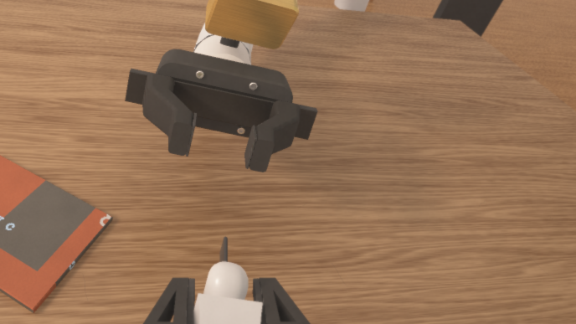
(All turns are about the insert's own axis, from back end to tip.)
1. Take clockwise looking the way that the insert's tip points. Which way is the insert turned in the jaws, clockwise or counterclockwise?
Clockwise
